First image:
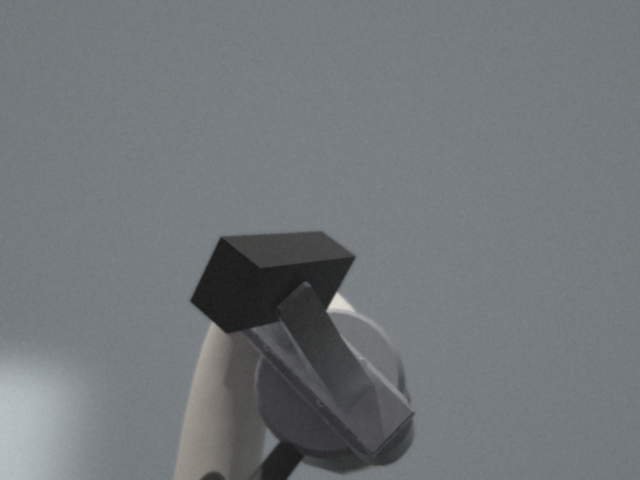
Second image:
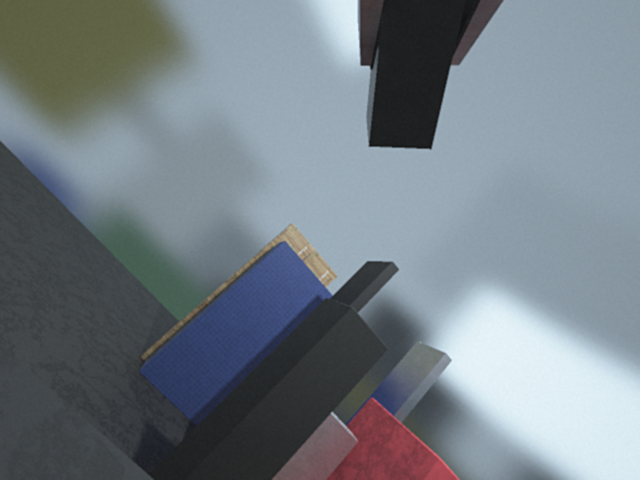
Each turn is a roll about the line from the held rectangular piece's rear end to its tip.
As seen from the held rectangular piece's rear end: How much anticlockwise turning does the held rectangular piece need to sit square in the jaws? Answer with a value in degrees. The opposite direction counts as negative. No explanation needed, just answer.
5.4

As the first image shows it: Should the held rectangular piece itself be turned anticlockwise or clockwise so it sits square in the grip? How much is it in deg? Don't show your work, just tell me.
5.4° clockwise

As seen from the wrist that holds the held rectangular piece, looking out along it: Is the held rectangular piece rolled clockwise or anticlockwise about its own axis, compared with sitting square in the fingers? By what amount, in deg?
5.4° clockwise
